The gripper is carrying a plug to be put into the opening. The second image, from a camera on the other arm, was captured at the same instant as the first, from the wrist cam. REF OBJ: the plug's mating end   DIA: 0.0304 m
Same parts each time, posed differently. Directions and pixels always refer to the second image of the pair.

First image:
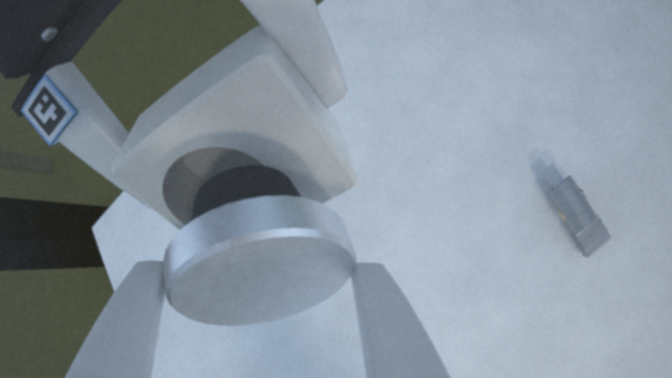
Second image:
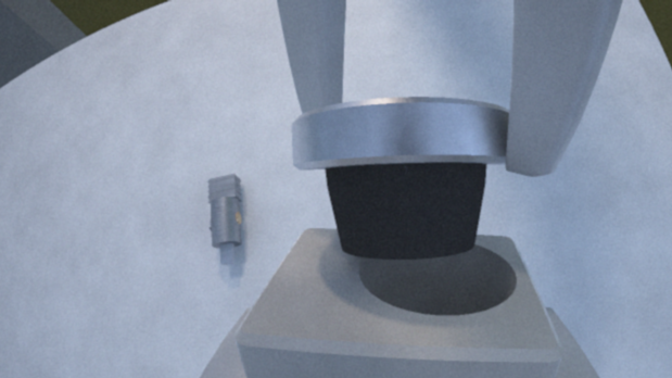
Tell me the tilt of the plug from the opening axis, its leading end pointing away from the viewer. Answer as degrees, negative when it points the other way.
-14

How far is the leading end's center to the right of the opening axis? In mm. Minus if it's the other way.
-6.2

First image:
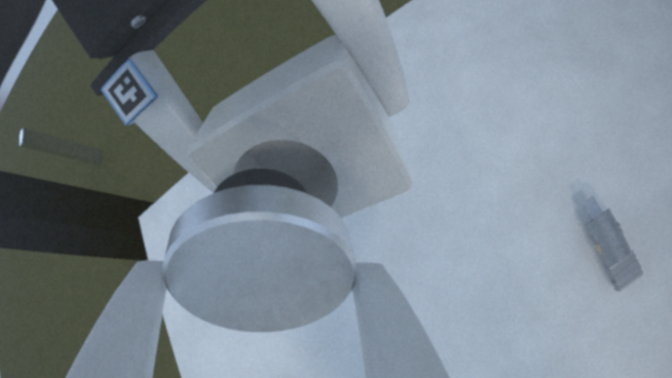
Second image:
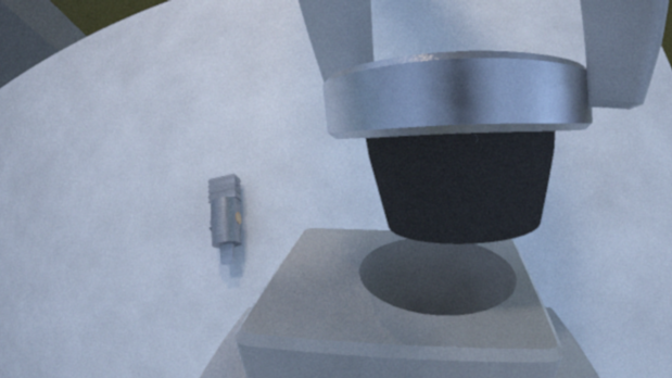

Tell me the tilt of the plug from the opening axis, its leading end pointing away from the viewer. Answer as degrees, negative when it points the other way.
-6

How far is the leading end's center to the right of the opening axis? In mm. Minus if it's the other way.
3.9
